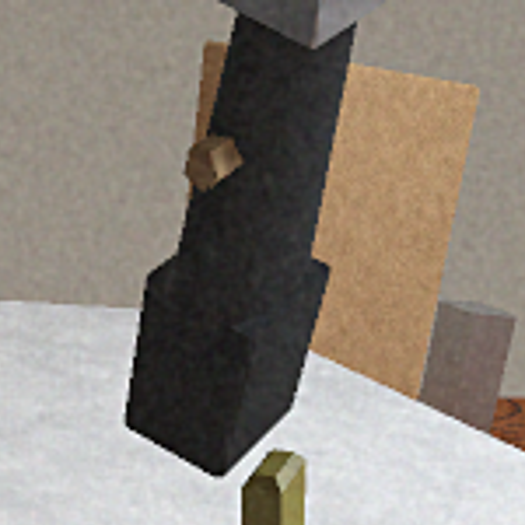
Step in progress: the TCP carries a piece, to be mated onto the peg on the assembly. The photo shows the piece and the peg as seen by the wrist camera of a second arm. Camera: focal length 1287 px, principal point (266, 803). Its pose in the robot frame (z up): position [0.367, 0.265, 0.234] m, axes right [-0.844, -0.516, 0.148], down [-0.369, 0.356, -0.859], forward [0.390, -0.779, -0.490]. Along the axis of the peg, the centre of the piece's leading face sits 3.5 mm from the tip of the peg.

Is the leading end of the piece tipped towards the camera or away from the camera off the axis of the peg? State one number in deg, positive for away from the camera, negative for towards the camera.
13
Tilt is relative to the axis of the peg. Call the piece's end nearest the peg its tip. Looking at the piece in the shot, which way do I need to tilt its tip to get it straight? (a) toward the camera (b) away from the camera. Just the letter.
a
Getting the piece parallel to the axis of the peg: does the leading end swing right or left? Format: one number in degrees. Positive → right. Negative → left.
11
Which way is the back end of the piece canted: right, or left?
It's canted right.
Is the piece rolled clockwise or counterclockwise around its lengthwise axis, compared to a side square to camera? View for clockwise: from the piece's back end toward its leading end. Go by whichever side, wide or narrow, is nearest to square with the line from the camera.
clockwise
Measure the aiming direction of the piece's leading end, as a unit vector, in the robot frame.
[0.29, -0.32, -0.90]
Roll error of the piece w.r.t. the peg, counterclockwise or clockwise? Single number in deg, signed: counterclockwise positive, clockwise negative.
-9
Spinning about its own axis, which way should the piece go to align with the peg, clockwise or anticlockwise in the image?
It should go anticlockwise.
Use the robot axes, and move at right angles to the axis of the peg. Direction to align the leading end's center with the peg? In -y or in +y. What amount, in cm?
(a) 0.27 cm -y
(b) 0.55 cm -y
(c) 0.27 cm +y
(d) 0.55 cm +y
a
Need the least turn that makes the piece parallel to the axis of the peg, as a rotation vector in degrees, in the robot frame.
[4, 16, -4]
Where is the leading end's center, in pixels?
(209, 418)
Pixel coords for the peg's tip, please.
(275, 462)
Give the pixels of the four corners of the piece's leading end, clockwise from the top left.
(119, 427), (200, 357), (293, 409), (218, 484)
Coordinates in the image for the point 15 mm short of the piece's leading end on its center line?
(254, 213)
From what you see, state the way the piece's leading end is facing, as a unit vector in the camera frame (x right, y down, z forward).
[-0.21, 0.56, 0.80]
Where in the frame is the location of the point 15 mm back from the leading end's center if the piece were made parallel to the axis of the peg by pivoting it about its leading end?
(204, 183)
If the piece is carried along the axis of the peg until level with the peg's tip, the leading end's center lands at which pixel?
(210, 464)
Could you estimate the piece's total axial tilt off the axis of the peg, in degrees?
17
